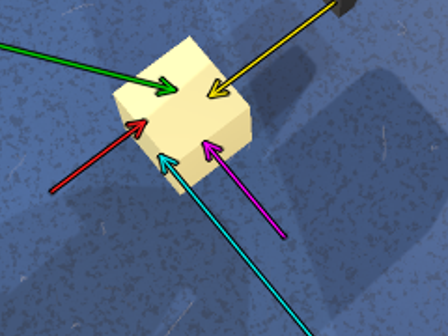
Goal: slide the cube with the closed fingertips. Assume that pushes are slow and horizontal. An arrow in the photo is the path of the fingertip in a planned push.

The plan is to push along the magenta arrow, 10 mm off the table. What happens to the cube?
It slides along with almost no turn.
